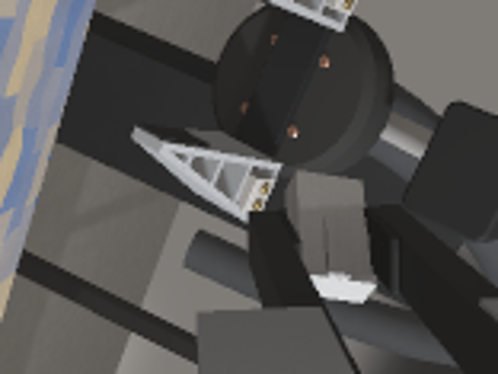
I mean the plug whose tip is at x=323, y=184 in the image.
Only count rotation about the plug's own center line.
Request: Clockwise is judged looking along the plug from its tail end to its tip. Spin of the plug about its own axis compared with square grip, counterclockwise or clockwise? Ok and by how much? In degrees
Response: 14 deg clockwise
